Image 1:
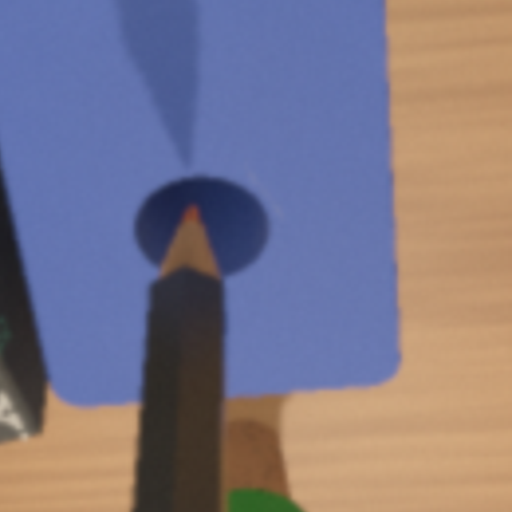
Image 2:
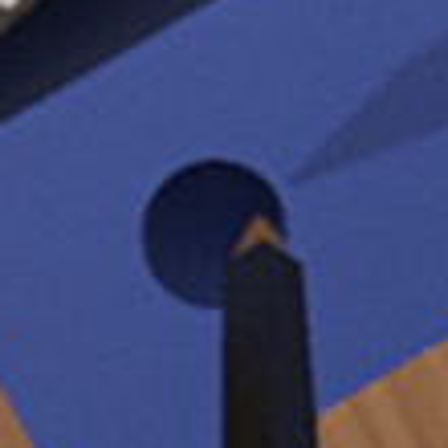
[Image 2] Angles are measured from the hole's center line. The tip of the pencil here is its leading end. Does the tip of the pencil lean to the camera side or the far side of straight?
It leans to the far side, by 2°.

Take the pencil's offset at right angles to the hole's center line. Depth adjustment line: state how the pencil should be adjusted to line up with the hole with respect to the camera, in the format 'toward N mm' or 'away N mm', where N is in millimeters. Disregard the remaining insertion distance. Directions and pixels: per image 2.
away 3 mm

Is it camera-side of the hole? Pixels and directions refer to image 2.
Yes.

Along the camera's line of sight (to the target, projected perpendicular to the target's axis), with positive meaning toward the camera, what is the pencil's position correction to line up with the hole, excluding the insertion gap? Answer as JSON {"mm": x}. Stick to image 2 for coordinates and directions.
{"mm": -3}

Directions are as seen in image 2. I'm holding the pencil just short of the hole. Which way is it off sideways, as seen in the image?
Right.
